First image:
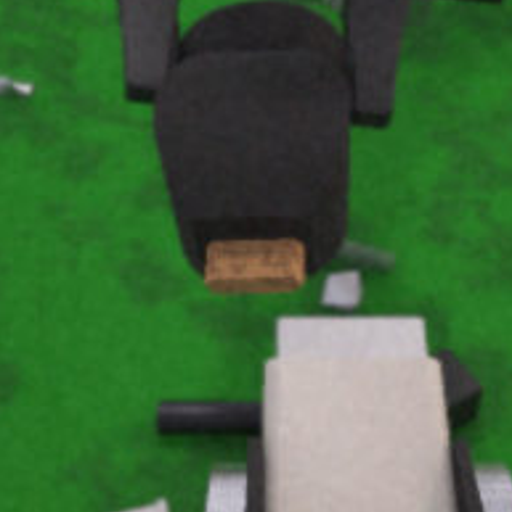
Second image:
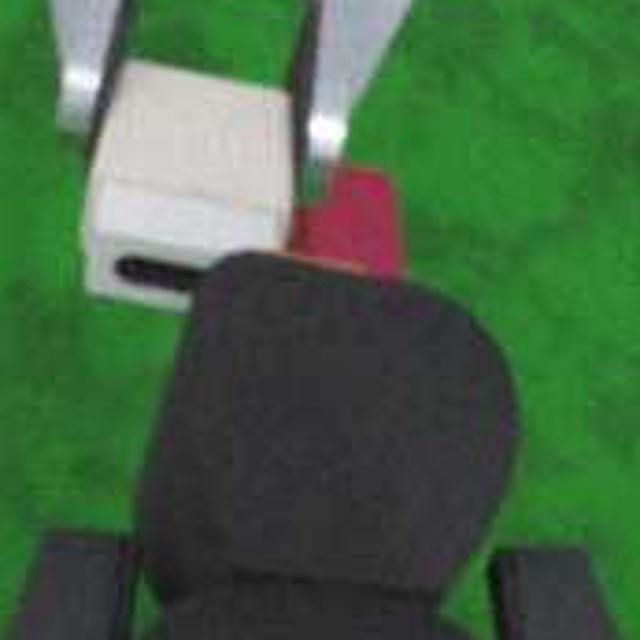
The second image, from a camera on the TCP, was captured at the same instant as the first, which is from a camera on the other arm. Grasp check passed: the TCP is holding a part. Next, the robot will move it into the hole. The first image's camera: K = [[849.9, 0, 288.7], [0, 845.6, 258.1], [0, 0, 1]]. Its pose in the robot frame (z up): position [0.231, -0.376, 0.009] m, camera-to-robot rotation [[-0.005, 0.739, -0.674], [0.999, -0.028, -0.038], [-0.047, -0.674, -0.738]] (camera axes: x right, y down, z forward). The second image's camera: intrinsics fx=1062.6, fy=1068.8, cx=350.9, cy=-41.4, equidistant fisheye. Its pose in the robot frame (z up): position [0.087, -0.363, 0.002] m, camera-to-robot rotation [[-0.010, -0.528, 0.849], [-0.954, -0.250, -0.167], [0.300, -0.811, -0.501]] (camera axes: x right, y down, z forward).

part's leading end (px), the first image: (254, 285)
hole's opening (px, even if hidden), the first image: (348, 335)
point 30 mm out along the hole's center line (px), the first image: (340, 174)
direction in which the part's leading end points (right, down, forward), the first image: [0.00, 0.80, -0.60]
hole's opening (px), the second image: (177, 278)
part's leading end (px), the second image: (311, 271)
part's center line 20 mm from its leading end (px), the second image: (314, 427)
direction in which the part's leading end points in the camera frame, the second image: [-0.04, -0.45, 0.89]
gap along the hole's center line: 3 mm
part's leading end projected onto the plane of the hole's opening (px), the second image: (311, 249)
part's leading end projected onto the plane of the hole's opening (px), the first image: (253, 305)
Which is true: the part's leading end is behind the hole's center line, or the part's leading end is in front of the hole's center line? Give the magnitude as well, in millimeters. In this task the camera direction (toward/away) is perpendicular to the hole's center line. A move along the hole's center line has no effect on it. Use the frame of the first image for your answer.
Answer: in front, 8 mm
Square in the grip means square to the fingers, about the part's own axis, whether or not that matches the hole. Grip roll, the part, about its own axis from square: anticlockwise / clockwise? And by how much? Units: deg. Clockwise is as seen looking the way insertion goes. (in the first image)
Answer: clockwise, 11 deg
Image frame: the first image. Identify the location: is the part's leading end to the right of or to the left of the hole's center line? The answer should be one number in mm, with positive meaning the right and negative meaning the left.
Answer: -13
